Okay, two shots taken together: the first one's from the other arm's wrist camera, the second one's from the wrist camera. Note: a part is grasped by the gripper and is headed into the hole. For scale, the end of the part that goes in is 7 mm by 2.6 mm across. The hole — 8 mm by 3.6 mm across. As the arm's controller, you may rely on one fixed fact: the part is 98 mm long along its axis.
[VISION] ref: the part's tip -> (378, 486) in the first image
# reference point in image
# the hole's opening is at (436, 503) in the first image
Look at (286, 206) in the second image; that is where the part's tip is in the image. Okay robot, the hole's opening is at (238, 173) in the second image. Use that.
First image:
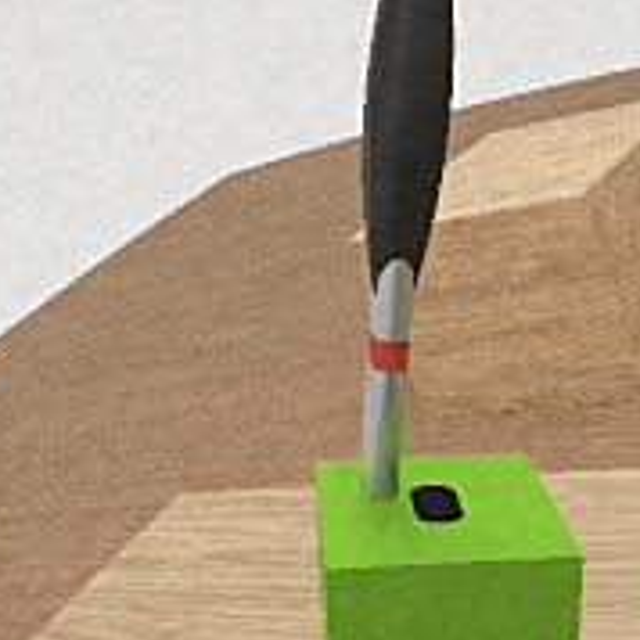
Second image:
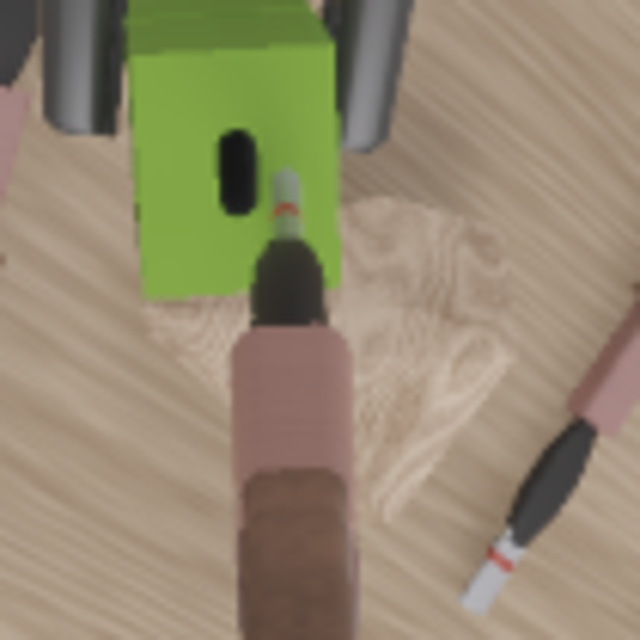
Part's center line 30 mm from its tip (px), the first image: (407, 92)
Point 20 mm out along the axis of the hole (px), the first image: (435, 238)
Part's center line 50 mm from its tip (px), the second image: (293, 445)
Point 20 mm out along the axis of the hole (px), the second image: (257, 237)
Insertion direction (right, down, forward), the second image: [-0.09, -0.47, 0.88]
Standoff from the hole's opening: 0.4 mm
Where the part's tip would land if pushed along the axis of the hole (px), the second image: (285, 205)
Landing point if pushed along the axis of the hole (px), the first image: (378, 491)
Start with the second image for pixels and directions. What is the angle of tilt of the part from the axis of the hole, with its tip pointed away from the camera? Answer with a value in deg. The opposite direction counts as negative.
-1
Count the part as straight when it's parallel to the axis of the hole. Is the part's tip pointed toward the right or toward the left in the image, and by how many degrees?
Toward the right, 6°
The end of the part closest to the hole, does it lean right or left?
It leans right.
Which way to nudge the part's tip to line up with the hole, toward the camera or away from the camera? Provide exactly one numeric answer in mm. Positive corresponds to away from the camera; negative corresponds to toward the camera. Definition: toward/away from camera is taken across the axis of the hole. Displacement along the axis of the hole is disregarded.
-4.1
